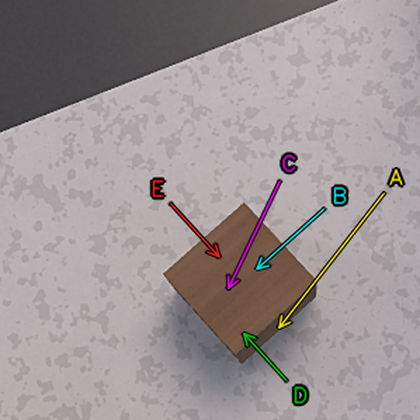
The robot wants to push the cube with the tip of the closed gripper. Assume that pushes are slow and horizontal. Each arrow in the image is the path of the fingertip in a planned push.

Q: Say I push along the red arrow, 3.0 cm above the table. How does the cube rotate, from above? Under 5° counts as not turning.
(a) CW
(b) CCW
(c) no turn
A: c
